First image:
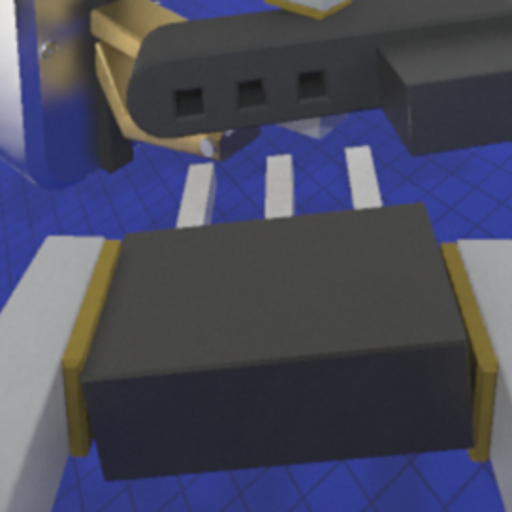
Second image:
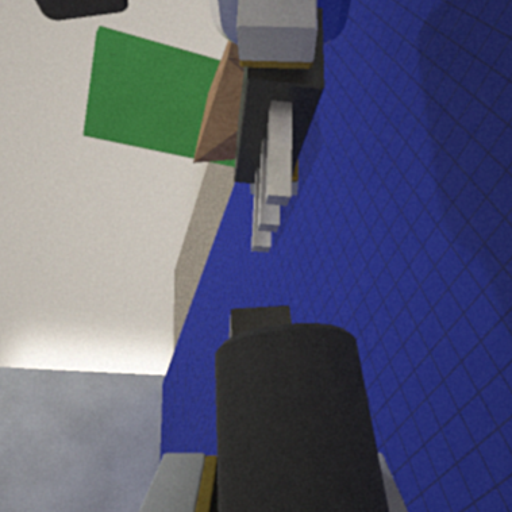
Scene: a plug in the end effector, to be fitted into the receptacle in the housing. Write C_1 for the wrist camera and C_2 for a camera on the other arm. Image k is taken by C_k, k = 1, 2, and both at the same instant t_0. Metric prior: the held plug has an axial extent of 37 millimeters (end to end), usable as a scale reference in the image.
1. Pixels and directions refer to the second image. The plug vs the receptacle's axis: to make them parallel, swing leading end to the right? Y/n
yes
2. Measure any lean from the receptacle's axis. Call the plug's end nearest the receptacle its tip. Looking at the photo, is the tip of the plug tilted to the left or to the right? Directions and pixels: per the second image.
To the left.
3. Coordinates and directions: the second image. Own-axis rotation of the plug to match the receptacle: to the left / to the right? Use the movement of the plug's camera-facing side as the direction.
left
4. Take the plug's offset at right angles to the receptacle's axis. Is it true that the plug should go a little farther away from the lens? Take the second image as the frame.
No
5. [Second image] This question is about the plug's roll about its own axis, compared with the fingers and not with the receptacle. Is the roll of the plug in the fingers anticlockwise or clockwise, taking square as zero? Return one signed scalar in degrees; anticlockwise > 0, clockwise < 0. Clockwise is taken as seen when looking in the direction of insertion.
7
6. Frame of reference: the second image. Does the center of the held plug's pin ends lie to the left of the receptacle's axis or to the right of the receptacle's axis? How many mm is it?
0.1 mm right
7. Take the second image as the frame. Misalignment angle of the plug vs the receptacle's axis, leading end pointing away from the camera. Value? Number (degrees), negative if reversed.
7
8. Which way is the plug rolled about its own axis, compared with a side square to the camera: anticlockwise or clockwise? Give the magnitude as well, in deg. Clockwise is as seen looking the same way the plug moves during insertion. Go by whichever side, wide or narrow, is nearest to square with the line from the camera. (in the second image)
7° anticlockwise
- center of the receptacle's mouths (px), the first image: [252, 95]
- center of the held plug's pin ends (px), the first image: [280, 166]
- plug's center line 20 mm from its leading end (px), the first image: [280, 271]
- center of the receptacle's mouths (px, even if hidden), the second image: [282, 370]
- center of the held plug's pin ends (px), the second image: [268, 227]
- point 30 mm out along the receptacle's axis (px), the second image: [265, 201]
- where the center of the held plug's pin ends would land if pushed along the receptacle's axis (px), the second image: [283, 374]
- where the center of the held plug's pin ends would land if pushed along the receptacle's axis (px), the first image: [264, 95]
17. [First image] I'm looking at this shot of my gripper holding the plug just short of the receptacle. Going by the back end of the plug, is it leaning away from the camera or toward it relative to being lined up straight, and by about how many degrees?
Away from the camera, 6°
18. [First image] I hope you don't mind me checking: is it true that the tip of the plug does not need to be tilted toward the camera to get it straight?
Yes
